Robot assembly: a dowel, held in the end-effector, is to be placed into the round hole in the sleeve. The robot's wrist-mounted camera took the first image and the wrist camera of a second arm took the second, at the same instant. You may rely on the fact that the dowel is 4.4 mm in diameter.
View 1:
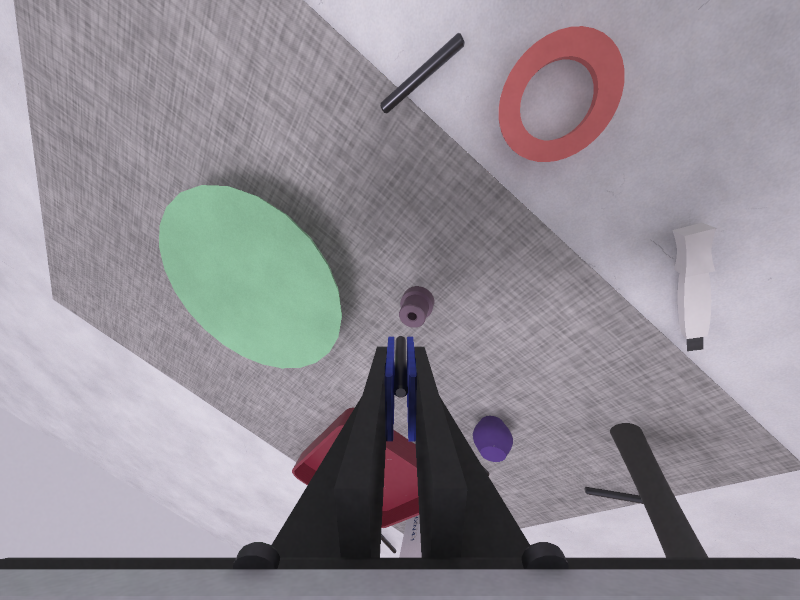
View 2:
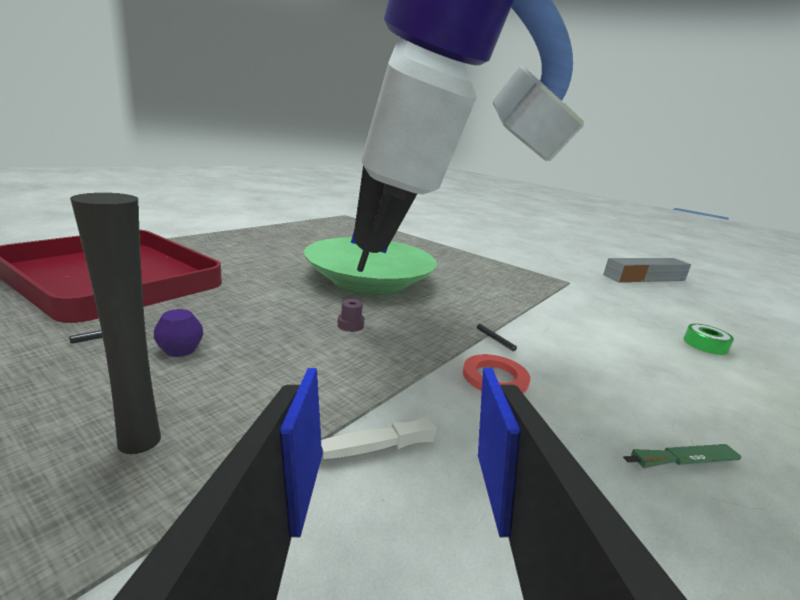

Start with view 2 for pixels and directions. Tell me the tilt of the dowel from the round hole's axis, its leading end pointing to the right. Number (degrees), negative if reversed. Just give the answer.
-11
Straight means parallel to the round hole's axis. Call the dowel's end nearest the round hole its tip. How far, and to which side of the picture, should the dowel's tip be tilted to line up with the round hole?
11° to the right
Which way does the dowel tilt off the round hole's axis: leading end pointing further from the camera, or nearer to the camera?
further
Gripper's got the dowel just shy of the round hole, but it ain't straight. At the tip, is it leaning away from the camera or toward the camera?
Away
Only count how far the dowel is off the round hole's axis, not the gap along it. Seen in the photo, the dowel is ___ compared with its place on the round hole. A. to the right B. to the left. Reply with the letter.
A
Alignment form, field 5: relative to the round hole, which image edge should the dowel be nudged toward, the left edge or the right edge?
Left edge
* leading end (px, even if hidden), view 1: [400, 340]
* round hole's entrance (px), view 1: [411, 316]
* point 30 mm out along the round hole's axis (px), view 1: [396, 356]
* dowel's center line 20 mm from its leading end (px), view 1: [400, 365]
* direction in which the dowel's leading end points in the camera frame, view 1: [0.00, -0.29, 0.96]
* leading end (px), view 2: [359, 270]
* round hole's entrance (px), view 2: [352, 302]
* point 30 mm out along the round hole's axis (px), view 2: [355, 259]
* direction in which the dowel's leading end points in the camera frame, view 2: [-0.31, 0.75, 0.58]
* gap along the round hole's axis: 22.8 mm
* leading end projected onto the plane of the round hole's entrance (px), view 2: [357, 303]
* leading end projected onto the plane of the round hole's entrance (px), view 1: [412, 311]
